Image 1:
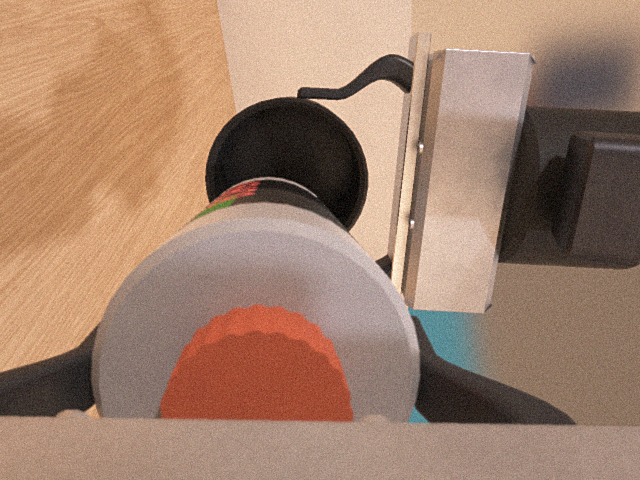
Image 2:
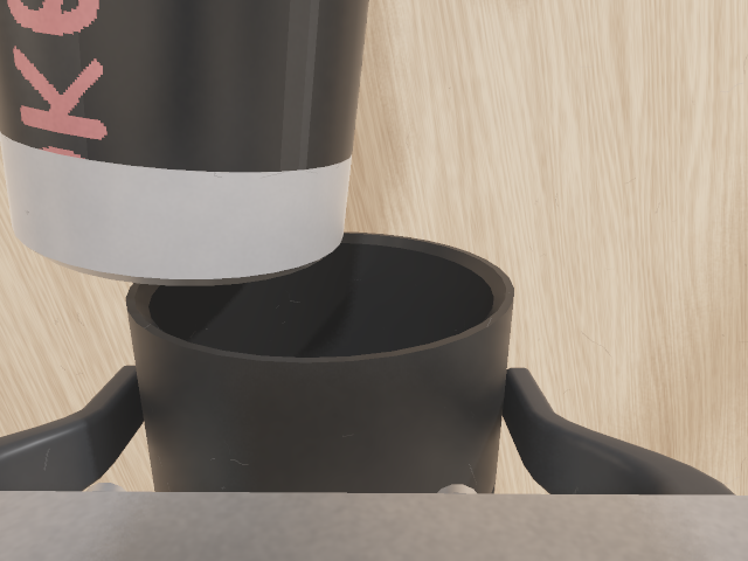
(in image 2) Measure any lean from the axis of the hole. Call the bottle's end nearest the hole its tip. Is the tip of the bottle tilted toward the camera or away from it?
away

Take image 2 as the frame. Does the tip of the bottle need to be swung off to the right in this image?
Yes.

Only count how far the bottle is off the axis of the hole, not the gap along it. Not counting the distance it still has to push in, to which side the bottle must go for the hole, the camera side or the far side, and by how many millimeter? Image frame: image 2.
To the camera side, 12.0 mm.

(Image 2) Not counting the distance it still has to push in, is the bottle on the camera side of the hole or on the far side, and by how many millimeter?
On the far side, 12.0 mm.

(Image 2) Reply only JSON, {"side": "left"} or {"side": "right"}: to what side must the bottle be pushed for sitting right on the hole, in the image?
{"side": "right"}
